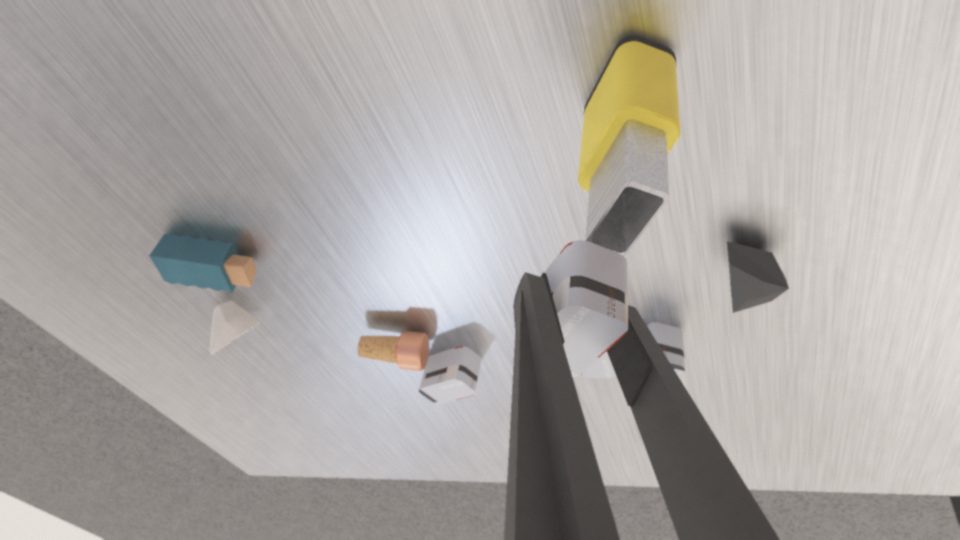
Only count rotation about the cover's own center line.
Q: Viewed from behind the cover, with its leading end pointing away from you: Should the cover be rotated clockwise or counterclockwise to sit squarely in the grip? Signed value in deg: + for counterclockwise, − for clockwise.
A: 5
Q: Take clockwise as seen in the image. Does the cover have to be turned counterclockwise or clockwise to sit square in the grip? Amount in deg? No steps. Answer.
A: 5° counterclockwise
